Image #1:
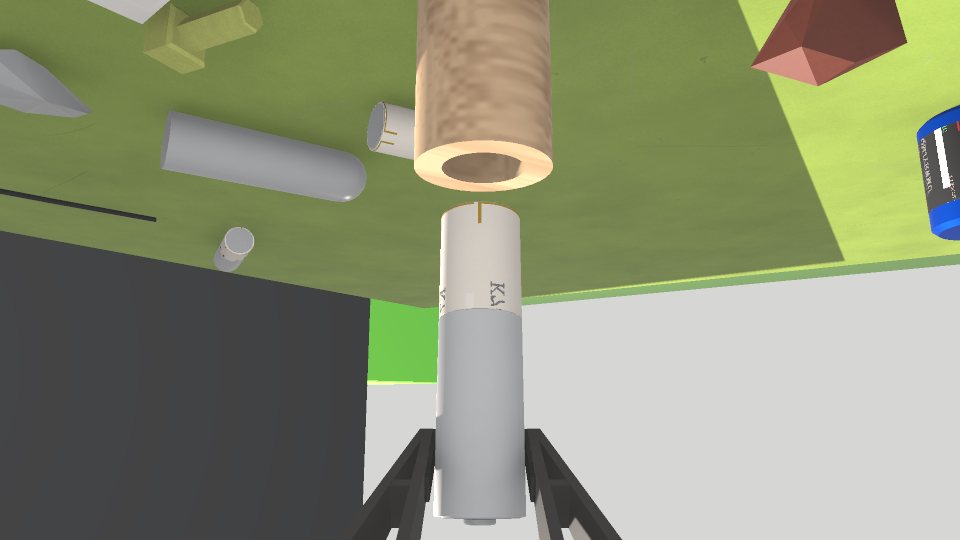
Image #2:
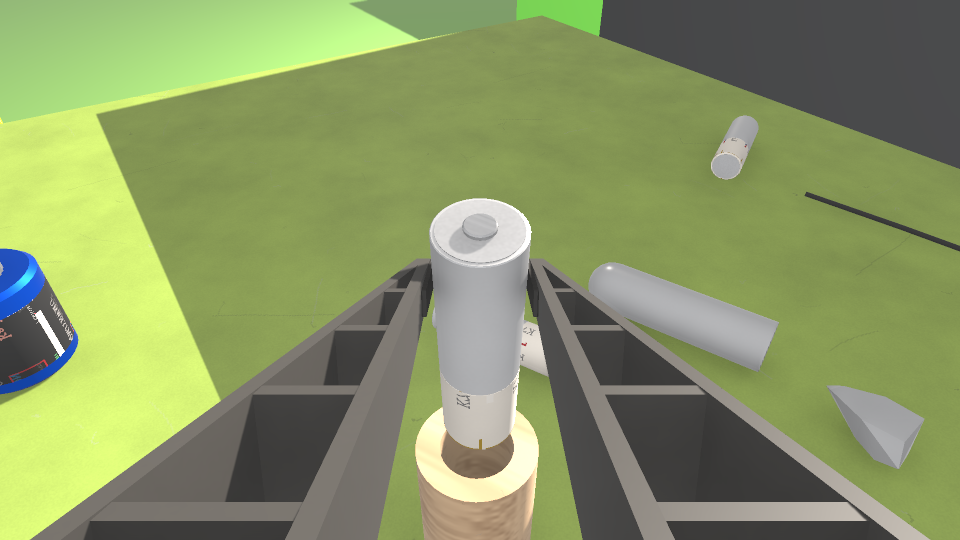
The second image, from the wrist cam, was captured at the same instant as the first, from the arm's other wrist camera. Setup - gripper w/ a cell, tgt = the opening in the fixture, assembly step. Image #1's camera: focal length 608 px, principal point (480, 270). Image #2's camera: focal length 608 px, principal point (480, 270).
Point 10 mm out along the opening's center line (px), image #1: (483, 209)
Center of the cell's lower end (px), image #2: (479, 417)
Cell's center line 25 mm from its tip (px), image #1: (480, 321)
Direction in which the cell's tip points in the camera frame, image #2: [0.00, 0.69, 0.72]
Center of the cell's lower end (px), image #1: (480, 217)
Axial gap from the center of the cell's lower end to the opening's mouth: 0.012 m

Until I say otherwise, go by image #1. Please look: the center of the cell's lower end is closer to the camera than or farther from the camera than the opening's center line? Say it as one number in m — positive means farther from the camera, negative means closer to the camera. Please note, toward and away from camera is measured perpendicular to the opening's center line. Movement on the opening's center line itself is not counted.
0.000
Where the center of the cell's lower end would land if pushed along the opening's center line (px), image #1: (480, 168)
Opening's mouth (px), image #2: (476, 446)
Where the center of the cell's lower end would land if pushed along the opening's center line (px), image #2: (479, 446)
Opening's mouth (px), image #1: (483, 168)
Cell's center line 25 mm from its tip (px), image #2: (479, 360)

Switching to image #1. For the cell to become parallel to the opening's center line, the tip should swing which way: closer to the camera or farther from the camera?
Closer

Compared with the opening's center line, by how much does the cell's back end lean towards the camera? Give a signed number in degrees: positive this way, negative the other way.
9

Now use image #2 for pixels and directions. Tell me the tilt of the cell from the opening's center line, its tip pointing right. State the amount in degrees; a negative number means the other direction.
0

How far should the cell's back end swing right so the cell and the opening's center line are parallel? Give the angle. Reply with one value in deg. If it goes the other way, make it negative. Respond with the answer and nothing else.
0
